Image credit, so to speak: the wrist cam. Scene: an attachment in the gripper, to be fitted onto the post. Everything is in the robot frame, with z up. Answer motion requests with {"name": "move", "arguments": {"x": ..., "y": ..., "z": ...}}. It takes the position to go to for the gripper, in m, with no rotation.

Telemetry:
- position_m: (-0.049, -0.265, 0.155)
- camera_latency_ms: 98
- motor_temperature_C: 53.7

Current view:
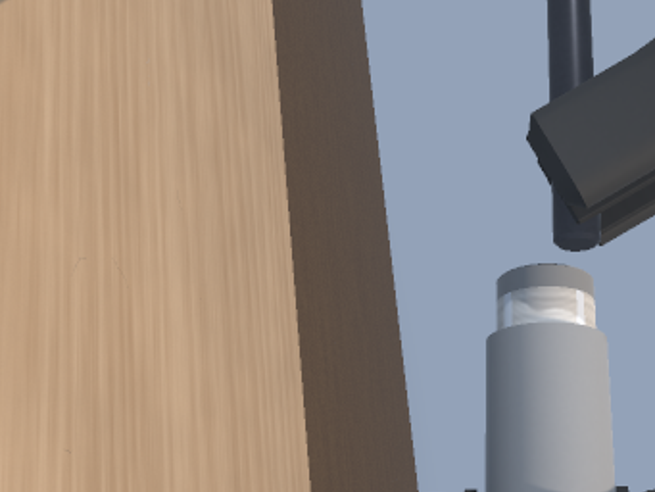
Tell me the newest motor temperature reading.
53.7 C
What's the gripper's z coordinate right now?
0.155 m
